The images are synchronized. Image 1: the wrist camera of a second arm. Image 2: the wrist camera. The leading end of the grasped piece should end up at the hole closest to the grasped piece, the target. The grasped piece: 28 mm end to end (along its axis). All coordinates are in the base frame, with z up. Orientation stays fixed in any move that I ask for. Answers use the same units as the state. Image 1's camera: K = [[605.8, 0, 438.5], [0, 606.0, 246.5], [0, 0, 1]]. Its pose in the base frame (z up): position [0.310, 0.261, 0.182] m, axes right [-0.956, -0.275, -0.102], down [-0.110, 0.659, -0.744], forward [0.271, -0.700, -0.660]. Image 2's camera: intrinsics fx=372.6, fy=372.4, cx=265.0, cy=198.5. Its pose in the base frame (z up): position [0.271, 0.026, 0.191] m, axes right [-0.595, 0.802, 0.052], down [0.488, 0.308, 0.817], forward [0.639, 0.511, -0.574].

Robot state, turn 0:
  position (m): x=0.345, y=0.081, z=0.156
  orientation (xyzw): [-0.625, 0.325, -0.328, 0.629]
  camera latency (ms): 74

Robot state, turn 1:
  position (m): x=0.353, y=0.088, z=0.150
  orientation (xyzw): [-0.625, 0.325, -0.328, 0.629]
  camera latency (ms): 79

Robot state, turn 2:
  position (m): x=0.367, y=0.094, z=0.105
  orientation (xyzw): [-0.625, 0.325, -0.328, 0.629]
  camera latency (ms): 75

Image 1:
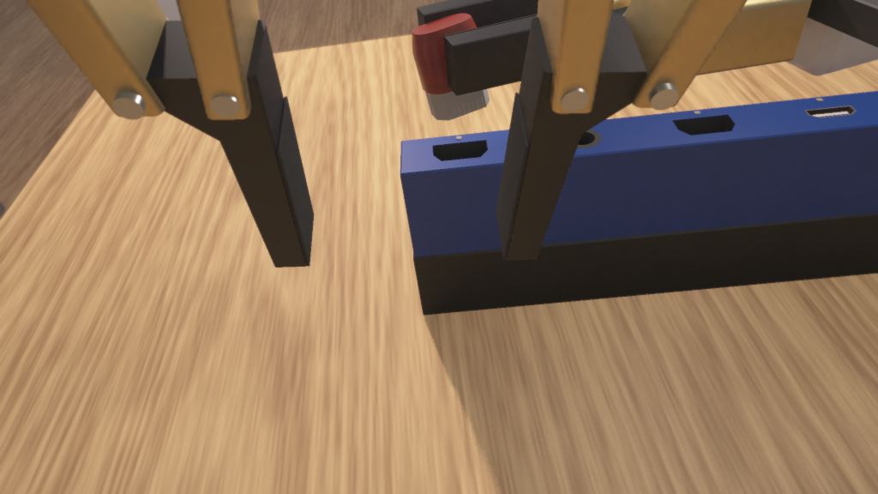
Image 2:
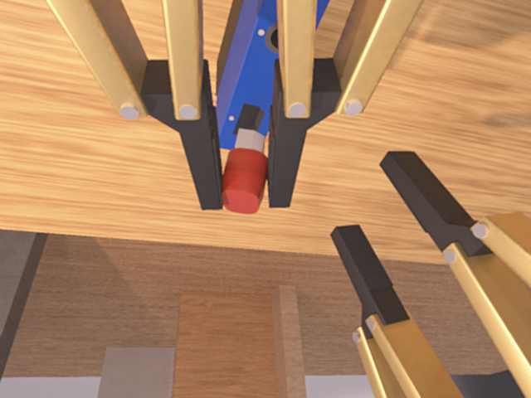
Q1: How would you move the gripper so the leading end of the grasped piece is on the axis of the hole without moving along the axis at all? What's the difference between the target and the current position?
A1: x=0.002, y=0.000, z=0.000
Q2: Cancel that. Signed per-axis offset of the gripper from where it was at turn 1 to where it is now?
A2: x=0.014, y=0.006, z=-0.045
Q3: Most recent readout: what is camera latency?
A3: 75 ms
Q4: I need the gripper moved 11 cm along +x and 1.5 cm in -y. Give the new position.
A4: x=0.477, y=0.079, z=0.105
